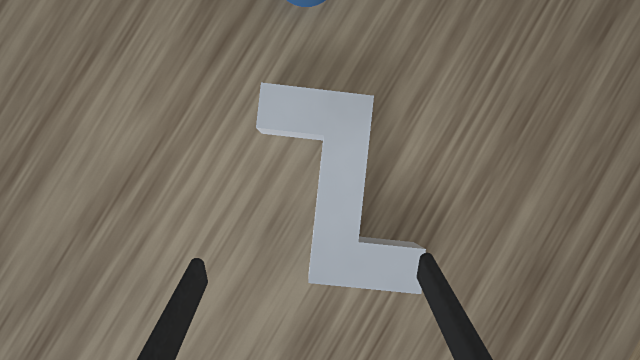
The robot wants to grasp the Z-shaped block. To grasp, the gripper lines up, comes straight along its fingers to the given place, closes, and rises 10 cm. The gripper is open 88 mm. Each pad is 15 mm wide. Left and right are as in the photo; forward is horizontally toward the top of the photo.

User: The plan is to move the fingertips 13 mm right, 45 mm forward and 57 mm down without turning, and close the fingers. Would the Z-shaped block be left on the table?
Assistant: No

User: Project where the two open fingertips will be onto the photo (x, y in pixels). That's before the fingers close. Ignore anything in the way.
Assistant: [260, 169] and [405, 167]

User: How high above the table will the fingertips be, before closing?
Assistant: 18 mm

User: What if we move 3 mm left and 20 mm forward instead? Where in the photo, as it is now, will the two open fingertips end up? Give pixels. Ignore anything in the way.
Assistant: [198, 224] and [410, 220]

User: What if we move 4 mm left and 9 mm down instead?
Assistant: [203, 266] and [401, 261]

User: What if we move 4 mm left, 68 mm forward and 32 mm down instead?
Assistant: [220, 123] and [388, 121]
